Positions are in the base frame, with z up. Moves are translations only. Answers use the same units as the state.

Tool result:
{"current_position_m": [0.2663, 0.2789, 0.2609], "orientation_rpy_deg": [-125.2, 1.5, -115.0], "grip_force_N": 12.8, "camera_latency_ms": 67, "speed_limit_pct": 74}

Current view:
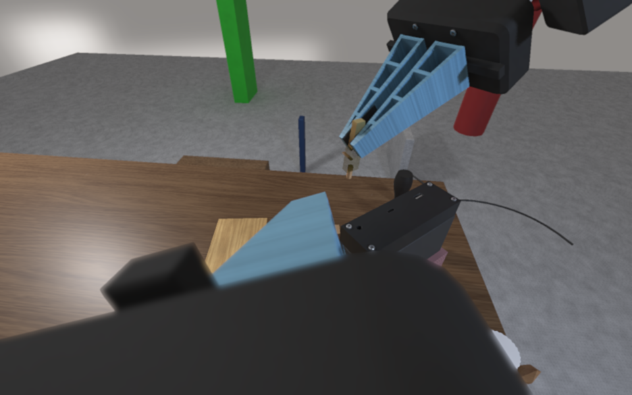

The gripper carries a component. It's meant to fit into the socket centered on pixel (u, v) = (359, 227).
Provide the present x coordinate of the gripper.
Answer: 0.2663
